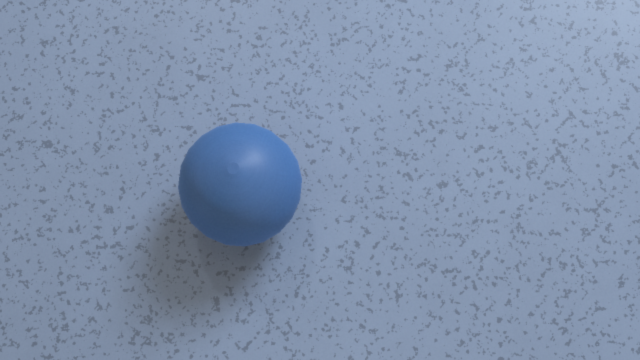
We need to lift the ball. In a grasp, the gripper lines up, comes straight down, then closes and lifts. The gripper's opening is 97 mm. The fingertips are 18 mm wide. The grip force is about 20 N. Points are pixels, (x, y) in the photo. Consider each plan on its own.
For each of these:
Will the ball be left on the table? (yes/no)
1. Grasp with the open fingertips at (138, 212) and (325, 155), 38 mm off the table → no
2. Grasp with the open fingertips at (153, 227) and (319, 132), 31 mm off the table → no
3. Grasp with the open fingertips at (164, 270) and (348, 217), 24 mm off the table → yes
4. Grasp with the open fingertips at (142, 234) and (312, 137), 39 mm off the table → no
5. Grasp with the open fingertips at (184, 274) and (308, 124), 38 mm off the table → no
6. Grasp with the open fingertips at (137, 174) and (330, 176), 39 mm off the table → no
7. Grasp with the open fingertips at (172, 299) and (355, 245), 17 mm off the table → yes
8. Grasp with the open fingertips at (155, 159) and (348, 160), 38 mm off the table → no
